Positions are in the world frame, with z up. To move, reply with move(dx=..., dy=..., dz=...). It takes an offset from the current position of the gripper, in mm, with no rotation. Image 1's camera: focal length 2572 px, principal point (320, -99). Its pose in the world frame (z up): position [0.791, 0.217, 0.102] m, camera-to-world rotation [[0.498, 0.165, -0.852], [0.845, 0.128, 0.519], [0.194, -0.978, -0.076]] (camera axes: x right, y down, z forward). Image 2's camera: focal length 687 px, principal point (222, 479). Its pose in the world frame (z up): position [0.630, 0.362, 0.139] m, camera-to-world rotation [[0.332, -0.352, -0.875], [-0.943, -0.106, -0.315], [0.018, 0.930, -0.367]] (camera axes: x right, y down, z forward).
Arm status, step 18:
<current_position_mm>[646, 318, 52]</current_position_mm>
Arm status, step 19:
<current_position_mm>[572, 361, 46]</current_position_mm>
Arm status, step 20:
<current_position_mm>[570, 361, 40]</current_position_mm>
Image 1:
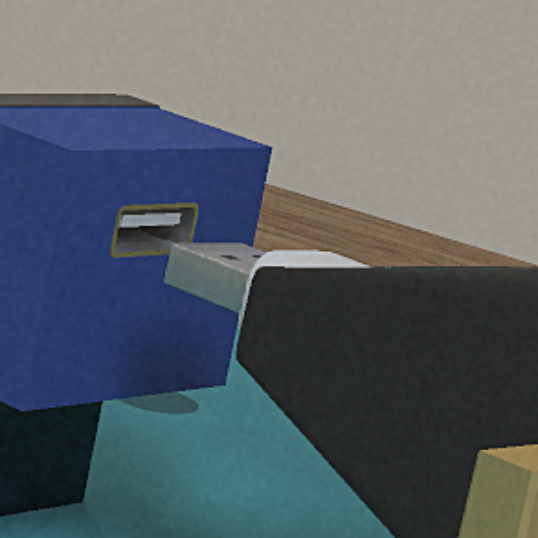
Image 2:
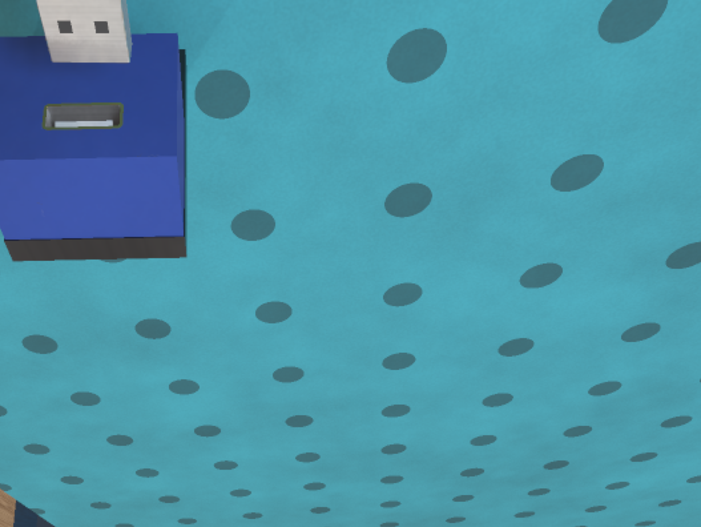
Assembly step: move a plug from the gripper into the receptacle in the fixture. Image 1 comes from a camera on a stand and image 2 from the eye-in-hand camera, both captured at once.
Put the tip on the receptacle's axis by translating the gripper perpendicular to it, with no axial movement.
move(dx=-1, dy=3, dz=1)

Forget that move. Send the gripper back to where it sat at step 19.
move(dx=2, dy=0, dz=6)
